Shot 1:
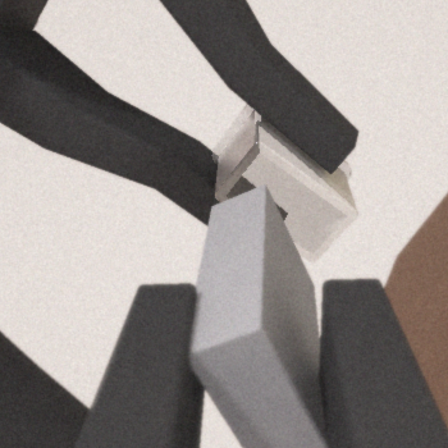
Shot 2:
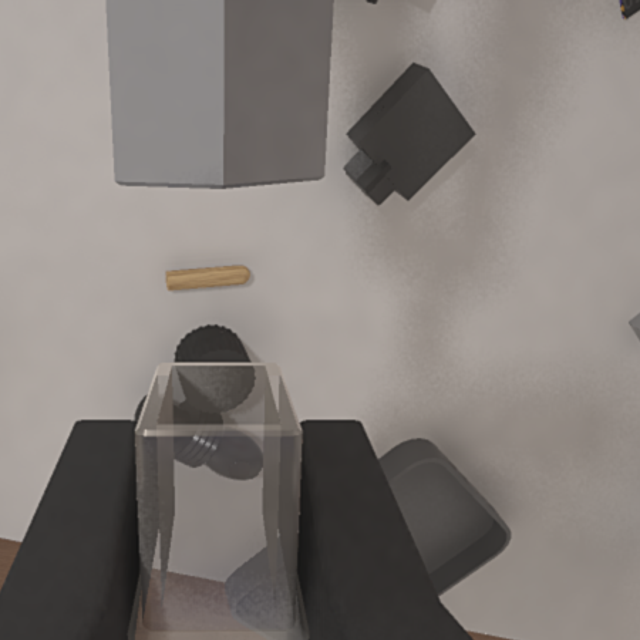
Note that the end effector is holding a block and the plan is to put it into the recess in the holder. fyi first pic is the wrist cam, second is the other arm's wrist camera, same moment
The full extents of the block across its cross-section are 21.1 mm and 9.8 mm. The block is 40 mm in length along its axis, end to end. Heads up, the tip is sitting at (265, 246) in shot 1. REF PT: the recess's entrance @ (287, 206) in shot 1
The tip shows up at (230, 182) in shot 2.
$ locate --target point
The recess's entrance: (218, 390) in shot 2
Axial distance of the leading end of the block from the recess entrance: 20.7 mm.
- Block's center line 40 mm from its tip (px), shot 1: (259, 406)
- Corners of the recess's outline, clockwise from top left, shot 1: (259, 152), (348, 216), (312, 254), (225, 195)
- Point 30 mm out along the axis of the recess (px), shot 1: (297, 288)
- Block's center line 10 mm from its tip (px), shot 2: (231, 56)
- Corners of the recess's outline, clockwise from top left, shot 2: (171, 365), (265, 365), (280, 424), (156, 424)
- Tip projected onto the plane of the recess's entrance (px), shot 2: (229, 405)
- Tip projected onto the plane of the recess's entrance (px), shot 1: (262, 195)

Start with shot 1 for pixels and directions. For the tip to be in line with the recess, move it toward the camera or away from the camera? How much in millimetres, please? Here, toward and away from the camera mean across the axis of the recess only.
Away, 3 mm

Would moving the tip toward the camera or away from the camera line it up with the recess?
Away

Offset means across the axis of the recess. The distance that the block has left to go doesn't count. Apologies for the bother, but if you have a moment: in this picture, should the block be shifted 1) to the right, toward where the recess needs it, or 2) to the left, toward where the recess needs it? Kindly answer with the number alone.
1

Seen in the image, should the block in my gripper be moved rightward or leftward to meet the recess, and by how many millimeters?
Rightward, 5 mm

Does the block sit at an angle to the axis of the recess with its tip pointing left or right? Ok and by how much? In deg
Right, 2.0 degrees

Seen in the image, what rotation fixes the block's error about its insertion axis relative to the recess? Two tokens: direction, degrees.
anticlockwise 28.4

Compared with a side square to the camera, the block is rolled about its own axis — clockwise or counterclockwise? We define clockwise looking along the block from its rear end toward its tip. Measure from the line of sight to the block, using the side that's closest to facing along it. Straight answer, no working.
Counterclockwise

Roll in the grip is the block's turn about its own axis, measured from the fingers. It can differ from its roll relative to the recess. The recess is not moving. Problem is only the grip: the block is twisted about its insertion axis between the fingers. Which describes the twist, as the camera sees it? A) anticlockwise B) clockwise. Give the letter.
A

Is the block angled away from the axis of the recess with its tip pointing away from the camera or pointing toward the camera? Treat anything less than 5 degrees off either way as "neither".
neither
